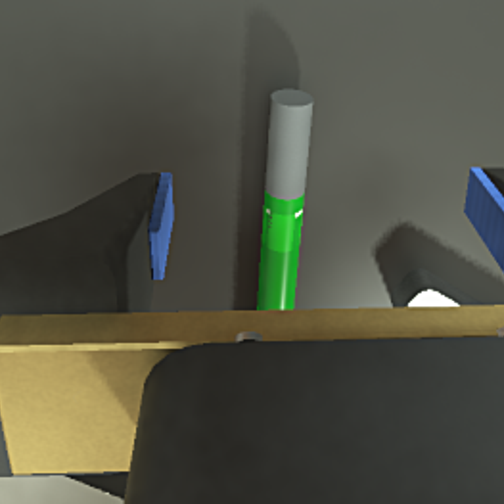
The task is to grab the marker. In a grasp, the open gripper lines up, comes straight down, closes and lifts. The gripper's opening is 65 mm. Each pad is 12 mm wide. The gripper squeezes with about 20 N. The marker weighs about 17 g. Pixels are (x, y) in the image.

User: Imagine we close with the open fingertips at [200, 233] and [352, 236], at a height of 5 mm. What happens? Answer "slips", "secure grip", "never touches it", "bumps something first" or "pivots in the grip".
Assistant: secure grip
